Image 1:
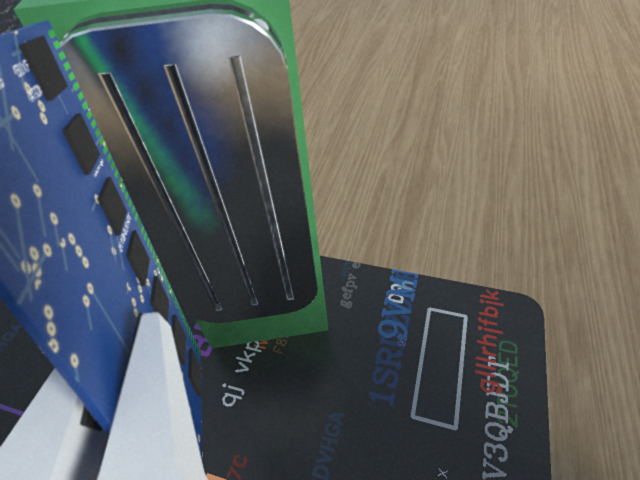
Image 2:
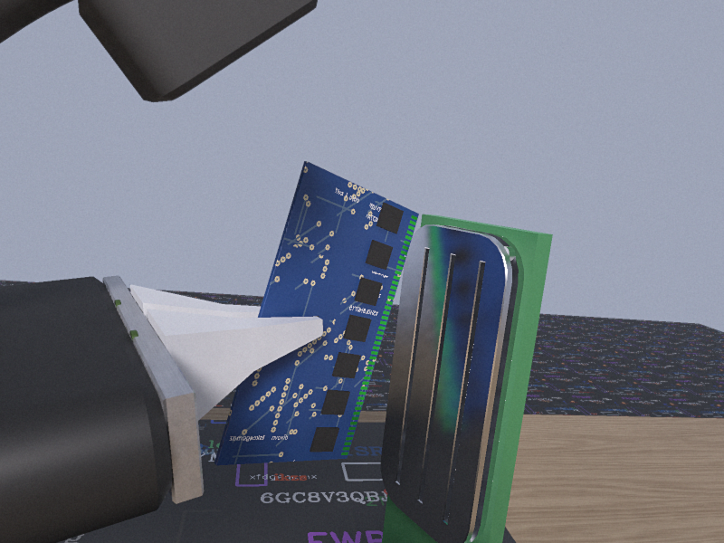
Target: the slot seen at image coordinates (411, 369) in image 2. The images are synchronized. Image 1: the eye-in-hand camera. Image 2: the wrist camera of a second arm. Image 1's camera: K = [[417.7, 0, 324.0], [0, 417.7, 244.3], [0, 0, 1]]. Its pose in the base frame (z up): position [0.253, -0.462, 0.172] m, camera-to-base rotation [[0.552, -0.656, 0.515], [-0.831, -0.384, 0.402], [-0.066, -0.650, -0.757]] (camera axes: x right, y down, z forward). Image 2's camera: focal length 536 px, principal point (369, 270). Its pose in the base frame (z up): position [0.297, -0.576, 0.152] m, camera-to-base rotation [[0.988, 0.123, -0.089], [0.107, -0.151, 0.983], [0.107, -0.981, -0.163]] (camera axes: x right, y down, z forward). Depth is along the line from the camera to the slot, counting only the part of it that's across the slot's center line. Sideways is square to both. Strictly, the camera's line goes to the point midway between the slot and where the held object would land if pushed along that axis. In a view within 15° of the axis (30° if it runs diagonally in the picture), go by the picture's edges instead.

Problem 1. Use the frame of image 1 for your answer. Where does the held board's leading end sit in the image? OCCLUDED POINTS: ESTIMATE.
(141, 229)
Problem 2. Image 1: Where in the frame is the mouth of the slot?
(178, 226)
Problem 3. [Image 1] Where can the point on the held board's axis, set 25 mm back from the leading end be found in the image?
(129, 287)
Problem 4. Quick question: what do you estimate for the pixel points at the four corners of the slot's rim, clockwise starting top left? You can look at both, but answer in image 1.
(105, 84), (113, 83), (219, 306), (215, 307)
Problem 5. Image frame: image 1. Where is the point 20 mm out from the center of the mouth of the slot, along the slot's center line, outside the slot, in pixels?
(171, 277)
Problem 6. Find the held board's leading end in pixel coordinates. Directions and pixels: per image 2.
(382, 335)
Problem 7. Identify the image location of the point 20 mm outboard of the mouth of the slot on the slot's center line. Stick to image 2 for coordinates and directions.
(371, 375)
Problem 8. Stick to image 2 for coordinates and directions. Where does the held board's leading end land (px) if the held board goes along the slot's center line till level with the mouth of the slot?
(410, 332)
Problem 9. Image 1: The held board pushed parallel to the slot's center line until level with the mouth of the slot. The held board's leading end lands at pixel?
(149, 192)
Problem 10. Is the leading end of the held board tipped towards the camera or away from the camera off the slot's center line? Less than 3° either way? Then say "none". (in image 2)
away
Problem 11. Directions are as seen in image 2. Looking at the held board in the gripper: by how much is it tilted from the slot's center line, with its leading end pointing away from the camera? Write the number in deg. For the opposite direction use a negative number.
13.1
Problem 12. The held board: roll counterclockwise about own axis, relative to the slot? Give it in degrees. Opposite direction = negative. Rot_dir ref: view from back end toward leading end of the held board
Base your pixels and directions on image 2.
1.1
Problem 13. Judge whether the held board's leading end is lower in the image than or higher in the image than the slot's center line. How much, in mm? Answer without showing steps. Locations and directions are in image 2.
14.8 mm higher
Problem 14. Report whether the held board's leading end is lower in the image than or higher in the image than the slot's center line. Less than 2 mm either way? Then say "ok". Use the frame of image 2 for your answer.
higher
